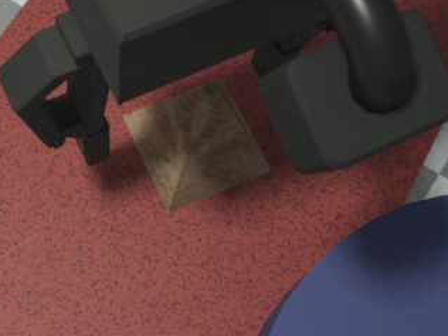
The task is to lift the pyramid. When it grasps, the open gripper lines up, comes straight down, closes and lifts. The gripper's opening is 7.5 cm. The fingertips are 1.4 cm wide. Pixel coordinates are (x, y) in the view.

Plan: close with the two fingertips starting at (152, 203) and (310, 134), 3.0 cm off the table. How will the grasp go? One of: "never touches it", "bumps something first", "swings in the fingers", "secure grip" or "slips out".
never touches it
